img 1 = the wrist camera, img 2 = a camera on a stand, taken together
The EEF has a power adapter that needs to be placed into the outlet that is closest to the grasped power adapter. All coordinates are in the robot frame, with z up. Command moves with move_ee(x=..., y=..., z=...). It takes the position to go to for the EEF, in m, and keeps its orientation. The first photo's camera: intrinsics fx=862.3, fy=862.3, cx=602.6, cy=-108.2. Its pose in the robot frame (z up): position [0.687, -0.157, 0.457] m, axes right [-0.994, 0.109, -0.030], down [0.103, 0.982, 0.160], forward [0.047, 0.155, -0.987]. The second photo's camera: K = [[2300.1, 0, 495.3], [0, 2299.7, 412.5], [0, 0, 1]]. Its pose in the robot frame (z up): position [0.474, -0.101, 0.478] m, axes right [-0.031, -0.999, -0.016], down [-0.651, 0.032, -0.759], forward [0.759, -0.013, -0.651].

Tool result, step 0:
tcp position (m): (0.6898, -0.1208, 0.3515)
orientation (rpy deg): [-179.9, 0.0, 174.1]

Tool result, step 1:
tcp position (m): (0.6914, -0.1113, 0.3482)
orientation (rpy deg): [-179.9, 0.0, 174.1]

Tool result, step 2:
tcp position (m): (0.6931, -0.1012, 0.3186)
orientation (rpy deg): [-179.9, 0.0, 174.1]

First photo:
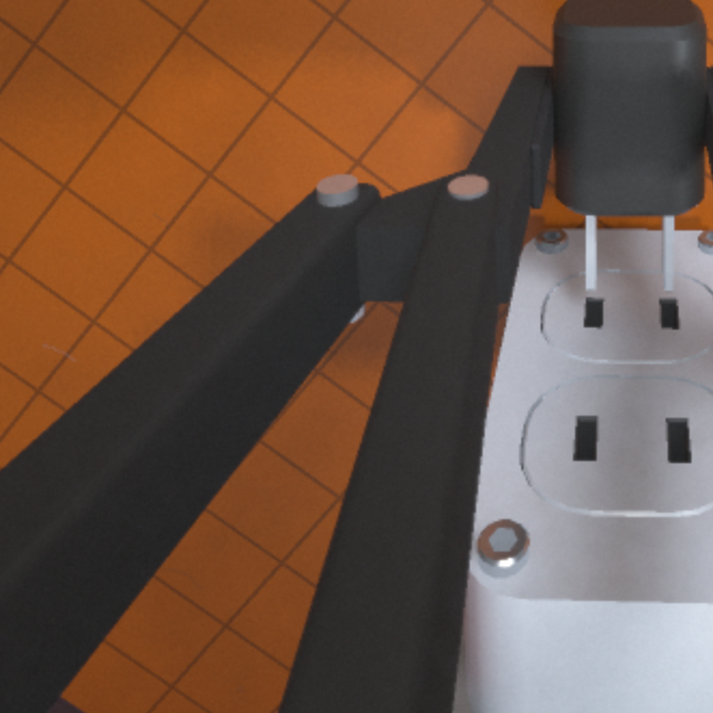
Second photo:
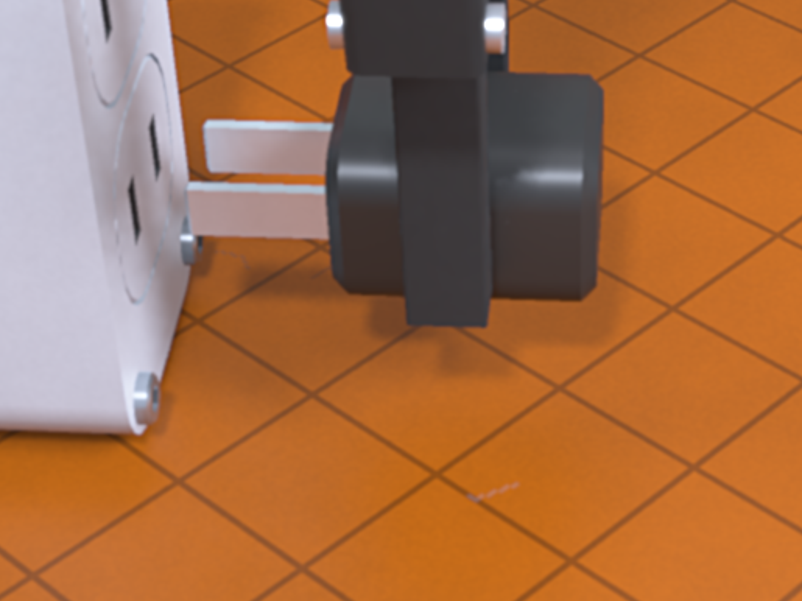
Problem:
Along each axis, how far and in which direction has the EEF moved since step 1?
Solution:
(0.0017, 0.0101, -0.0296)
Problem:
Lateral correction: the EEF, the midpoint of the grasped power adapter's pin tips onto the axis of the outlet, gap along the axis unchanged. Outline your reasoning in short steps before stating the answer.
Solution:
Now at (0.6931, -0.1012, 0.3186)
Move by (-0.0003, 0.0000, -0.0003)
x: 0.6931 - 0.0003 = 0.6928
y: -0.1012 + 0.0000 = -0.1012
z: 0.3186 - 0.0003 = 0.3183
Answer: move_ee(x=0.6928, y=-0.1012, z=0.3183)
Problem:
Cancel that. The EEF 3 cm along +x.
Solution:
move_ee(x=0.7231, y=-0.1012, z=0.3186)
